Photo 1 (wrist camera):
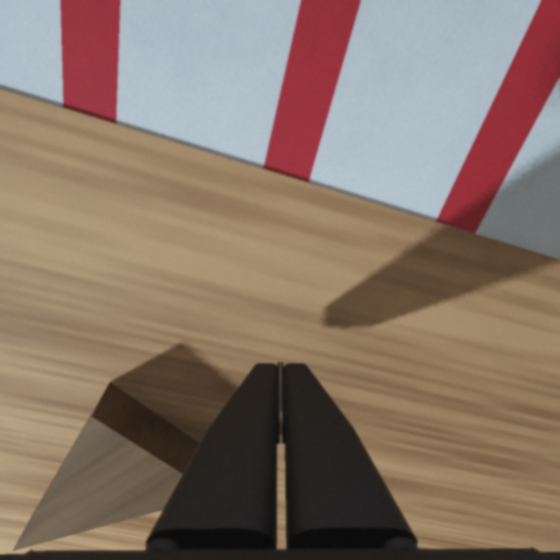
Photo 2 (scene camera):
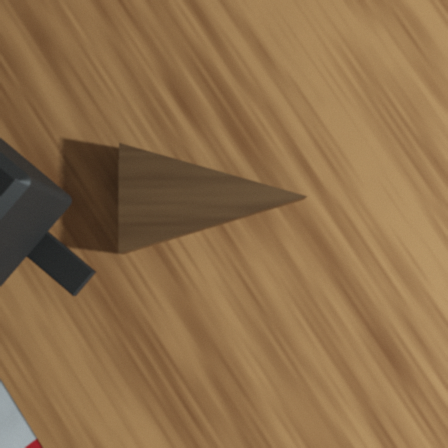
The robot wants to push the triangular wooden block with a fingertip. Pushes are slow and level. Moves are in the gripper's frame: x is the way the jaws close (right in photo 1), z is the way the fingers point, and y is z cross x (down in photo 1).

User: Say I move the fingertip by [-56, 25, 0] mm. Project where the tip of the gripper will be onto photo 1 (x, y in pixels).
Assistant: [106, 430]

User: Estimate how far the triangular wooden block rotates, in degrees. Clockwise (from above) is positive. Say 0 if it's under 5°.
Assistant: -17

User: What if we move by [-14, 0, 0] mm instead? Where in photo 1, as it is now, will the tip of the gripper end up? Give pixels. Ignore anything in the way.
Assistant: [233, 372]

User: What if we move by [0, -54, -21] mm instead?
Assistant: [279, 222]

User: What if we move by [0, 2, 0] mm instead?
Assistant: [280, 377]

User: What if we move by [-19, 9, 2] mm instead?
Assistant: [216, 390]

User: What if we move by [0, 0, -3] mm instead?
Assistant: [280, 380]
